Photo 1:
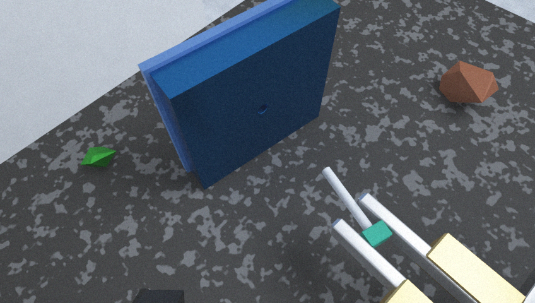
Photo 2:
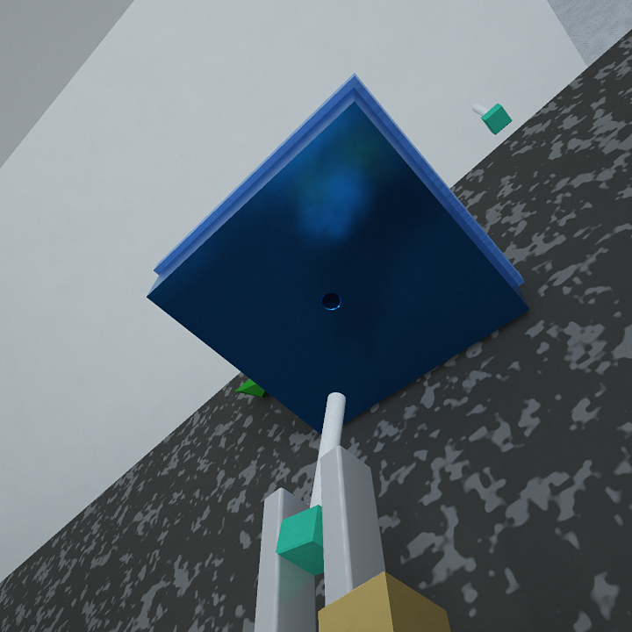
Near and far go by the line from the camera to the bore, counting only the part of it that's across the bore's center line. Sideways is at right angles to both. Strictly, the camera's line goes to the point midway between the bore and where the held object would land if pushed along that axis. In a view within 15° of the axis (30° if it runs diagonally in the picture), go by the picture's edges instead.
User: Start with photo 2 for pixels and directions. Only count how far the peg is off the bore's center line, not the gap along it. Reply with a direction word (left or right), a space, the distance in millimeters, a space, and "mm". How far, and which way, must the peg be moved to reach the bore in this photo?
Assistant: left 3 mm
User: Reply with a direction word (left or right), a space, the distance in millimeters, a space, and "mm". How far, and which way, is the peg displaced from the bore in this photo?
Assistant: right 3 mm
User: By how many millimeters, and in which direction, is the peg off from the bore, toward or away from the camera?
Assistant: 2 mm toward the camera
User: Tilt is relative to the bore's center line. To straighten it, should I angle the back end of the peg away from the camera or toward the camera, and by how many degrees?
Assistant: Toward the camera, 5 degrees
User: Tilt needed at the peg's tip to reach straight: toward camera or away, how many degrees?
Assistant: Away, 5°
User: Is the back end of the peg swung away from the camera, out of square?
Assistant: Yes
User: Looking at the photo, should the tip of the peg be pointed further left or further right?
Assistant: It should be pointed further left.
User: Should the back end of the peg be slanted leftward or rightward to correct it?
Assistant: It should be slanted rightward.
